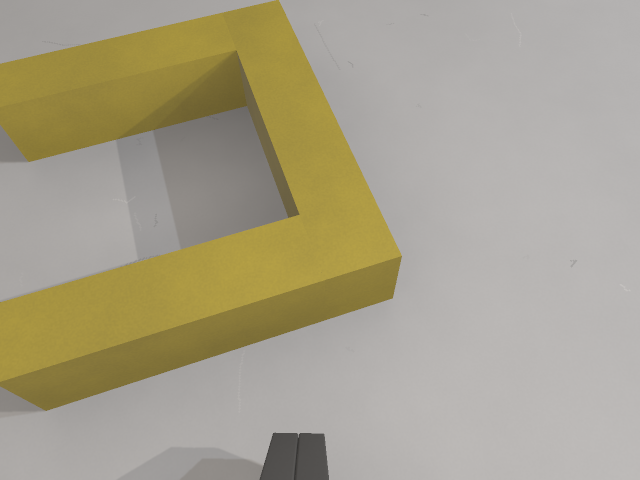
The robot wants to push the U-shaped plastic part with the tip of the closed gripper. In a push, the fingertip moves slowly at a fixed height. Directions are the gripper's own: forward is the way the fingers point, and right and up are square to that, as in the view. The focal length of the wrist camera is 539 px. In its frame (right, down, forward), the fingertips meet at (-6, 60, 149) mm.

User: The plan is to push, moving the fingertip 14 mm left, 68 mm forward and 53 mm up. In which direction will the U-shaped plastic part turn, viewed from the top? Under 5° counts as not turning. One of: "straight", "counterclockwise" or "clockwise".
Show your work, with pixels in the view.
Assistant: The push goes from (299, 455) to (269, 200).
In the view, it goes mostly up.
The center of mass is at (211, 167). Projected to the push's height, it's at (213, 175).
The push's line passes right of the center of mass.
Pushing up, right of the center of mass, turns it counterclockwise.
Answer: counterclockwise

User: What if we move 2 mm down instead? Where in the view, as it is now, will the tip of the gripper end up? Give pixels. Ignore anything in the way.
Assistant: (299, 460)
